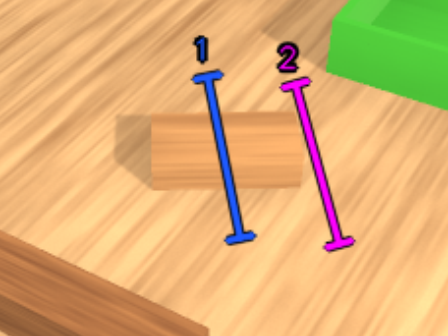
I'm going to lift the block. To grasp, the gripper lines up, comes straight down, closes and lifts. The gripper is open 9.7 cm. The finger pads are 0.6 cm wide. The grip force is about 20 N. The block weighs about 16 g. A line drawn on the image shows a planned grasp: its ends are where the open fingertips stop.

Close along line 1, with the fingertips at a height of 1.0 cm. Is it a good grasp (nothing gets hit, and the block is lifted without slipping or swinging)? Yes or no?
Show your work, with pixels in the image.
Open fingertips: (207, 76) and (240, 237)
Way in: clear.
The fingers overlap it by 0.6 cm from their tips.
Width at the pads: 2.8 cm
Once gripped, the pads press on it head-on.
Weight: about 16 g
Center of mass: (224, 149), 0.1 cm horizontally from the middle of where it's gripped
The pads can hold that.
Answer: Yes
